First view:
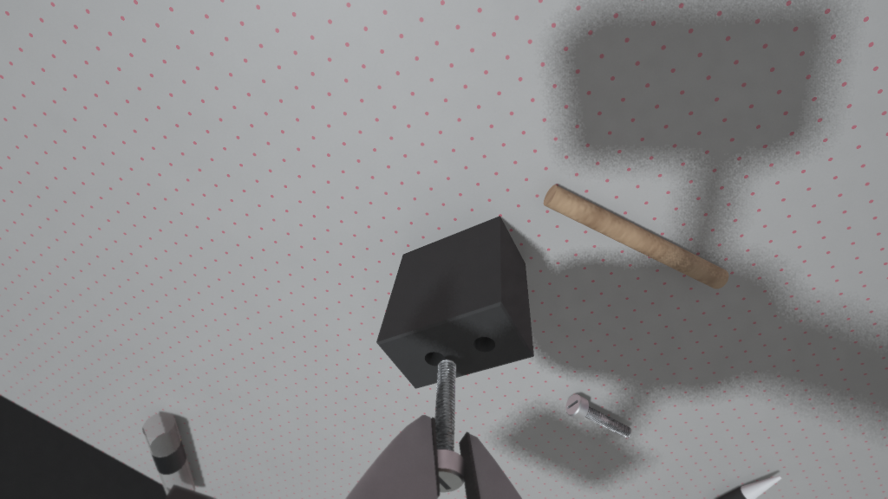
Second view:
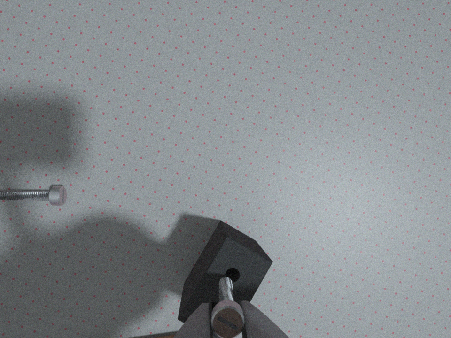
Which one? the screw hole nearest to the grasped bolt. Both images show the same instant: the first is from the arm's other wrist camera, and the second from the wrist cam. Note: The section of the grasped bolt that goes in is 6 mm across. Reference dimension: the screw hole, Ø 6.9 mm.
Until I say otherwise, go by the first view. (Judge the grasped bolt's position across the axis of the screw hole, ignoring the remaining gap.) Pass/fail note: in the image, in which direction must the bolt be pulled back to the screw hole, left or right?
Left
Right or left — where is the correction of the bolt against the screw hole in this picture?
Left
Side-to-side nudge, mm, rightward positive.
-4.2 mm
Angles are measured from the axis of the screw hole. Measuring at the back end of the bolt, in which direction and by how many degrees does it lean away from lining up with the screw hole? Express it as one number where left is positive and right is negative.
-3°
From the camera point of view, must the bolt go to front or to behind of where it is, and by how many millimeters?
To behind, 0.9 mm
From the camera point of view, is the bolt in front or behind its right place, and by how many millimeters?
In front, 0.9 mm
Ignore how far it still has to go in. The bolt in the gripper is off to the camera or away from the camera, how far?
To the camera, 0.9 mm.
